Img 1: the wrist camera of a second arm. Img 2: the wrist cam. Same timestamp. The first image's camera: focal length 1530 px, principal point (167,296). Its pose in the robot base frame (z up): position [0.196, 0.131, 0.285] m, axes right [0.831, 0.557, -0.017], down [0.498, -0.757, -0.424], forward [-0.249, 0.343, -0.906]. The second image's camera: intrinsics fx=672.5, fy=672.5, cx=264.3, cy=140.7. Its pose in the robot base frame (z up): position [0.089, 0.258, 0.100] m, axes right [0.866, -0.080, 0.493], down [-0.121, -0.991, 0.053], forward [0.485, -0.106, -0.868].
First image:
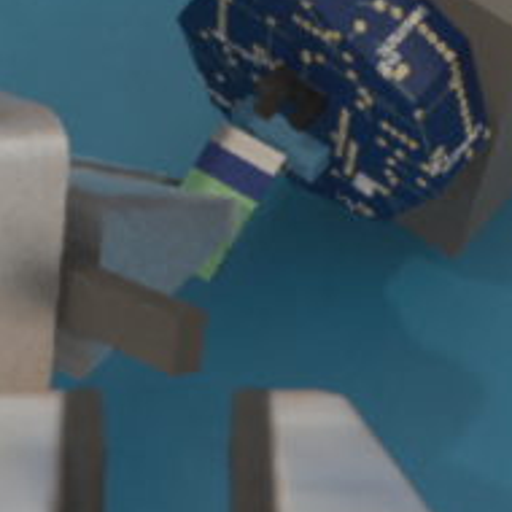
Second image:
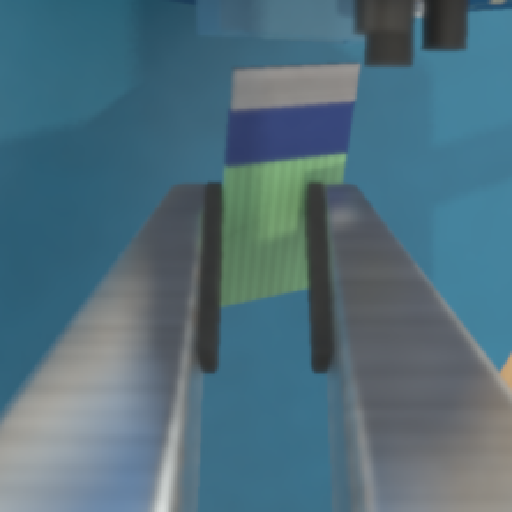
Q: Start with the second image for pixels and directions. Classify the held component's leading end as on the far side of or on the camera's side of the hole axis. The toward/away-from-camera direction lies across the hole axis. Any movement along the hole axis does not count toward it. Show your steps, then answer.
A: The second image: tip at (298,65), hole at (289,38)
The first image: tip at (253,139), hole at (271,147)
Let g be the gap along the axis, d the offset away from the second image's camera, and s the offset to the right in the second image
s ≈ 0.9 mm
In the second image it looks 2.7 mm out along the axis: 1.0 g + 0.1 d = 2.7
In the first image it looks -3.5 mm across the axis (right is positive): 0.77 d + 0.64 s = -3.5
Solving: g = 3.2 mm, d = -5.3 mm
=> camera's side
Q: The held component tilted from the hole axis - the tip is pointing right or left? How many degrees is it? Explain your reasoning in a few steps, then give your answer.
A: Tip at (298,65)
20 mm back along its center line: (279,242)
If it were straight, that would be at (295,266)
The difference has a component of 16.6 px left
At about 9.55 px/mm, that's 16.6 / 9.55 = 1.7 mm
Its rear end leans asin(1.7 / 20) = 5° that way, so its tip points right
=> 5 deg right
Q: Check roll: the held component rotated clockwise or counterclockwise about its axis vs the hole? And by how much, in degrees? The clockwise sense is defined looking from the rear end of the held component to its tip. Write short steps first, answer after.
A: Across its tip, its midline runs from (233,68) to (358,62)
Matched to the hole, that would run from (234,69) to (356,62)
So it's rolled about 2° counterclockwise
=> 2 deg counterclockwise
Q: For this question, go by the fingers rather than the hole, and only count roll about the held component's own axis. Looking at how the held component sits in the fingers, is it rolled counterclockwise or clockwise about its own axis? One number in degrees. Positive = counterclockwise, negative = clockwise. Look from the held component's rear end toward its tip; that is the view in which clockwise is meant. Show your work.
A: Across its tip, its midline runs from (233,68) to (358,62)
Square in the fingers, that would run from (226,59) to (369,71)
So it's rolled about 26° clockwise
=> -26
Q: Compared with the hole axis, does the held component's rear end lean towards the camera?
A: no
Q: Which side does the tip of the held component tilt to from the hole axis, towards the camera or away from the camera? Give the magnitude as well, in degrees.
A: 18 deg towards
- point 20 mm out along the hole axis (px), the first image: (203,220)
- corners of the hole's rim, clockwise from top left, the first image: (240,123), (303,167), (303,171), (240,127)
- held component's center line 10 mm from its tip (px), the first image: (224,185)
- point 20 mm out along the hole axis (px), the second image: (287,224)
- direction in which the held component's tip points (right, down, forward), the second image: [0.09, -0.93, -0.36]
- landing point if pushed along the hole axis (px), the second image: (299,32)
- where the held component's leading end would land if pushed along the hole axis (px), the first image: (264,127)
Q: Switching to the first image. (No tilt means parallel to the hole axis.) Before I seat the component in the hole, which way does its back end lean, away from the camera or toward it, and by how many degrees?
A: Away from the camera, by 16 degrees.
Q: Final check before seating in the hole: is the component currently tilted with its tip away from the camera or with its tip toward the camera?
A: It is tilted with its tip 16° toward the camera.
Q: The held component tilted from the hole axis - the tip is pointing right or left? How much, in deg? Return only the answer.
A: 11 deg left
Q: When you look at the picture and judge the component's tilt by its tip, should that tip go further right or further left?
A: The tip should go further right.
